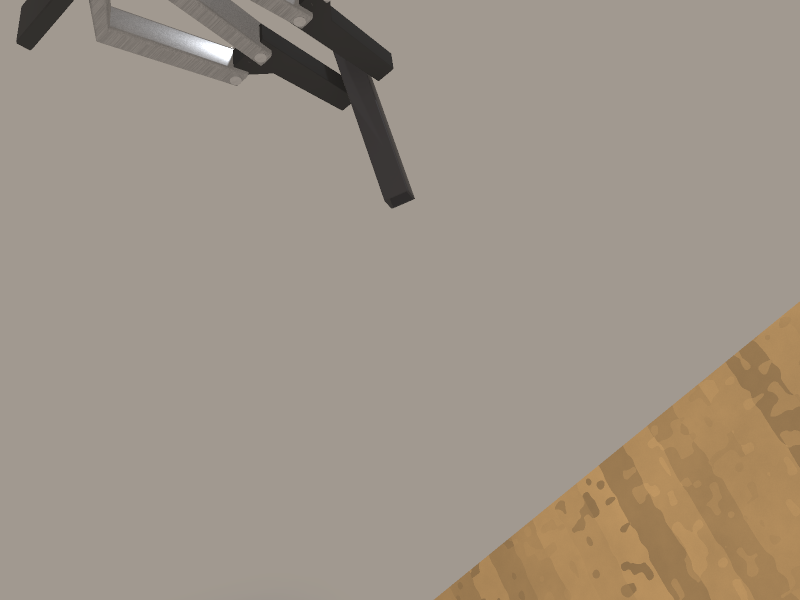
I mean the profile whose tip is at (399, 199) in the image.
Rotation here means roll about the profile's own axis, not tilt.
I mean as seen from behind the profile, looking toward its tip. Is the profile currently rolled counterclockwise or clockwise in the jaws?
Counterclockwise
